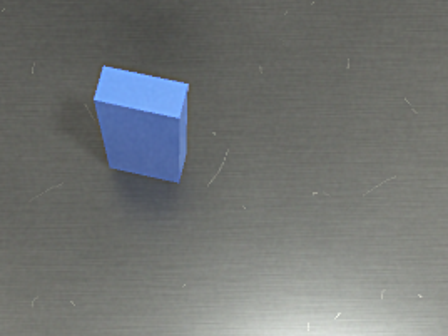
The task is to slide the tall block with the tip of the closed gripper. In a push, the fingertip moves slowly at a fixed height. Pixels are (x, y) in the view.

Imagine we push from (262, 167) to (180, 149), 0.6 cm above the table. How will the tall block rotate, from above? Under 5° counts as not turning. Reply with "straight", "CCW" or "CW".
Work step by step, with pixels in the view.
In the view, it goes mostly left.
The center of mass is at (144, 130). Projected to the push's height, it's at (147, 157).
The push's line passes above the center of mass.
Pushing left, above the center of mass, turns it counterclockwise.
Answer: CCW
